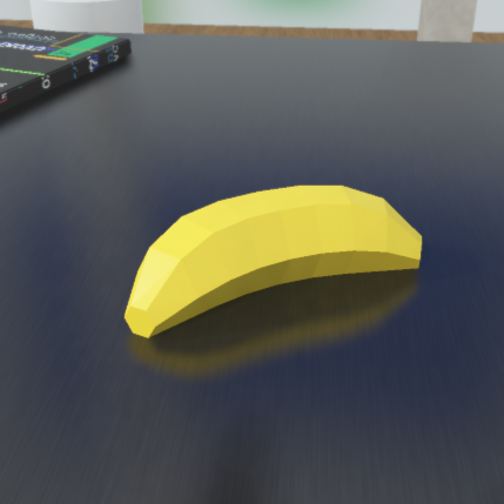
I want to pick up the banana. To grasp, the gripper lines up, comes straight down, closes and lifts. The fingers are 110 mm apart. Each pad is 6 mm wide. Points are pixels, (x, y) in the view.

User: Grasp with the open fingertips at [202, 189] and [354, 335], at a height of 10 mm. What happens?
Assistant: It's held firmly, and lifts cleanly.
